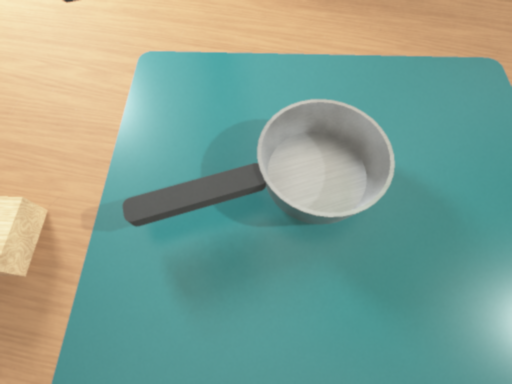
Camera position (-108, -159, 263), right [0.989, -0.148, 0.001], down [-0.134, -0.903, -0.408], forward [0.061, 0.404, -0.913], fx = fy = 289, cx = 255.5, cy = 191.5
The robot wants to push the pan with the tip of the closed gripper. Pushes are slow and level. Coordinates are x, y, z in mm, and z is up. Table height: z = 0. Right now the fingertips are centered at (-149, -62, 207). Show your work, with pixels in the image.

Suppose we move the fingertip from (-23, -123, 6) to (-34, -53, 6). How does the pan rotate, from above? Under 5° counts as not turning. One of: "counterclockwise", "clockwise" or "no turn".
Center of mass: (309, 169)
Path: (344, 261) to (314, 191)
Looking along the push, its line passes 1 mm left of the center of mass.
That leaves almost no lever to turn it.
Answer: no turn
